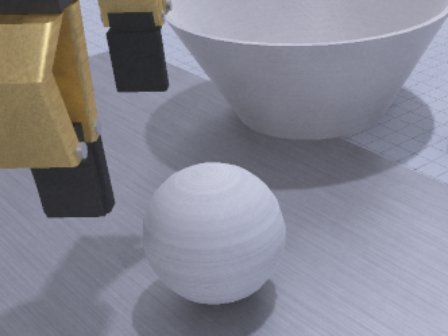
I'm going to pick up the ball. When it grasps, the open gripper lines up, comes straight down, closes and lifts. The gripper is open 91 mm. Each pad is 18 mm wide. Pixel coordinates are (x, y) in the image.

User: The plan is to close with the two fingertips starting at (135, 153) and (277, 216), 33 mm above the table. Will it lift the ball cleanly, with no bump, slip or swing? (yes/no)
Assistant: no
